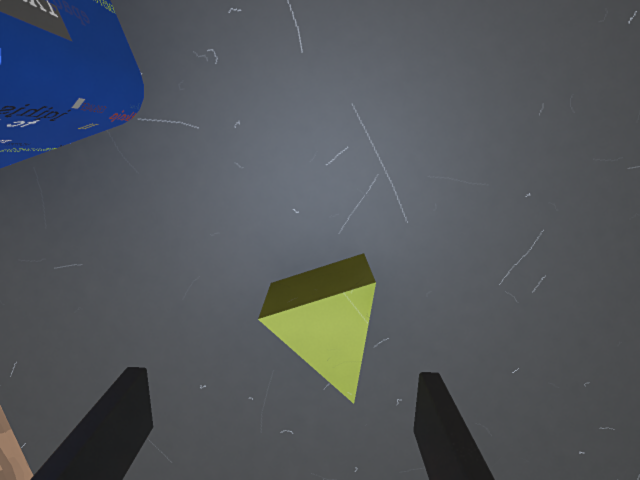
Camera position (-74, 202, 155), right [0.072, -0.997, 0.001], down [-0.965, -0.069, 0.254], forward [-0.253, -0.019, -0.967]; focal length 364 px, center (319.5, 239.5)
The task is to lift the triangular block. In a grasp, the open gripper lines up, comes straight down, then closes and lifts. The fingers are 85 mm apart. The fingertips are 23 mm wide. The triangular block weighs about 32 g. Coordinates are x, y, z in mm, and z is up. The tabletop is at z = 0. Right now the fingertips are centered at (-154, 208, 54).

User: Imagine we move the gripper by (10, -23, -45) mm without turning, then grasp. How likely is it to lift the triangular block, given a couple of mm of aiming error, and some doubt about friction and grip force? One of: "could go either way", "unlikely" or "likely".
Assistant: could go either way
